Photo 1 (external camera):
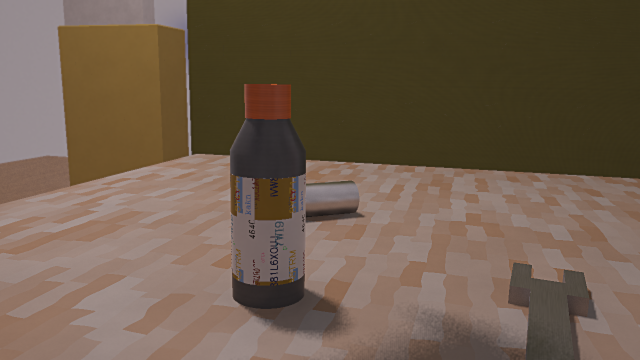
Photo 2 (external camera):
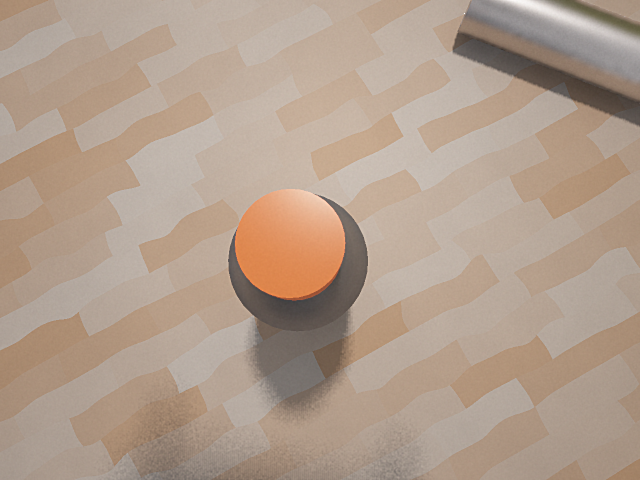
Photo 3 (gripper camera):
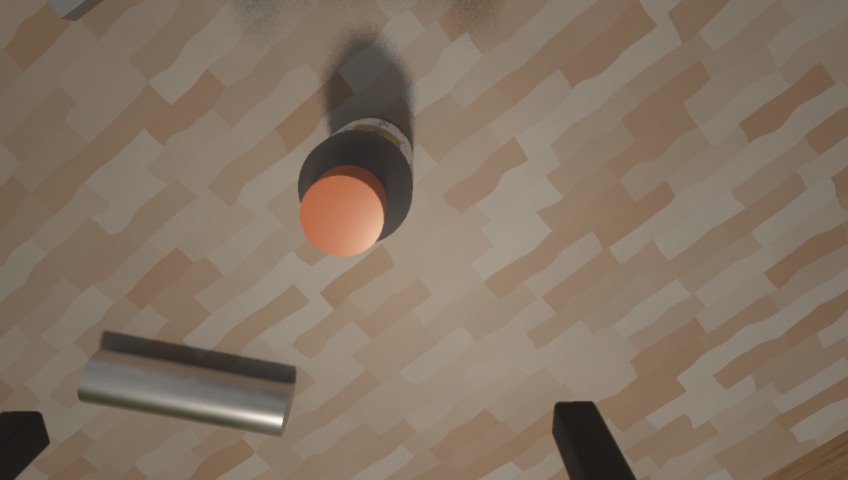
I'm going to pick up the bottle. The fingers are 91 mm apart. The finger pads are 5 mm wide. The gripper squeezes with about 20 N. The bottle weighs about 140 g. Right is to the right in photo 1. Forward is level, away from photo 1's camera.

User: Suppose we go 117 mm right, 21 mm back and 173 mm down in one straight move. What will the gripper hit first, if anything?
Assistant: Nothing
